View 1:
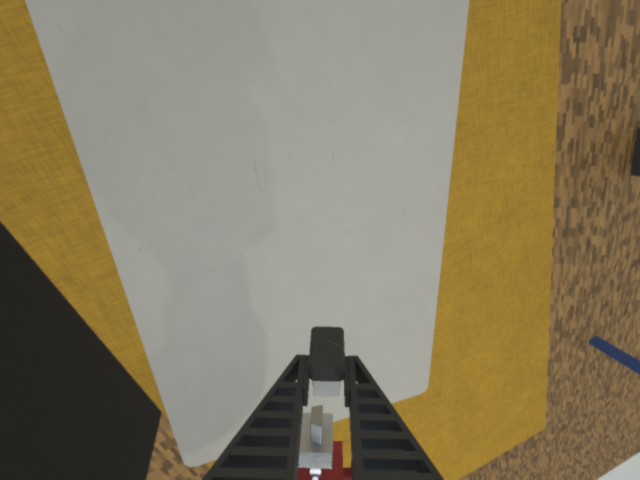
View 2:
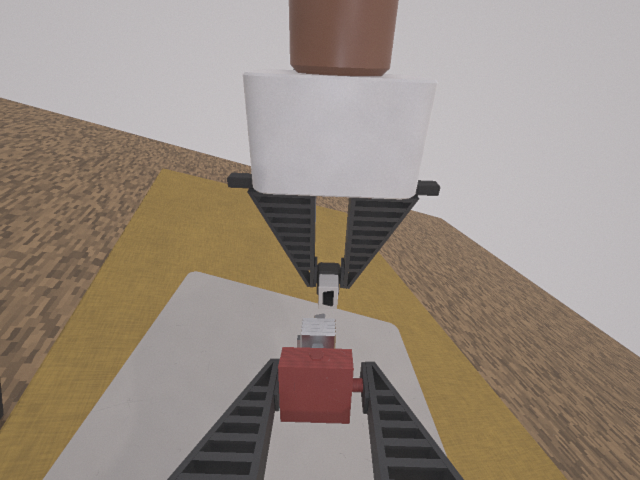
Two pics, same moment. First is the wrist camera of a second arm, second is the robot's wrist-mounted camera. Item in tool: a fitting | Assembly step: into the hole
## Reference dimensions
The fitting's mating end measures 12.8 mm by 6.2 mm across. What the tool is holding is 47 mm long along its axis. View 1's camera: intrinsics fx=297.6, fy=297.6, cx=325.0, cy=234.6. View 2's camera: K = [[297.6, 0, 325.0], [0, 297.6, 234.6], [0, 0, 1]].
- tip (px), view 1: x=316, y=415
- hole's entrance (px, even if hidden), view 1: x=326, y=377
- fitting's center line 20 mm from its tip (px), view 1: x=316, y=444
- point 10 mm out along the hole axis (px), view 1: x=326, y=390
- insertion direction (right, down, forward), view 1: [0.01, -0.87, -0.50]
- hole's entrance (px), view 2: x=328, y=298
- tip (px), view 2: x=319, y=322
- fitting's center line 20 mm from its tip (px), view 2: x=318, y=348
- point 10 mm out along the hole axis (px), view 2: x=327, y=310
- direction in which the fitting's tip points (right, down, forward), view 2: [0.01, -0.35, 0.94]
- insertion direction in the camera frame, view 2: [0.02, -0.54, 0.84]
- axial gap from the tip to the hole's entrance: 23.4 mm
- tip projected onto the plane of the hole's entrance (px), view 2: x=320, y=292
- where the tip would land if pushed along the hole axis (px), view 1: x=316, y=386

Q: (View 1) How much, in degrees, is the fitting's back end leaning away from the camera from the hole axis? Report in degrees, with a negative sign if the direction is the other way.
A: -12

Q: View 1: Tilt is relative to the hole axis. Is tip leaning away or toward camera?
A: away

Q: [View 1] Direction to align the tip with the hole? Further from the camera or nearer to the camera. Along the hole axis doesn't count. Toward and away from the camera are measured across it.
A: further

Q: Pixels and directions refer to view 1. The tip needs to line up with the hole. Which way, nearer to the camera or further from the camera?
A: further
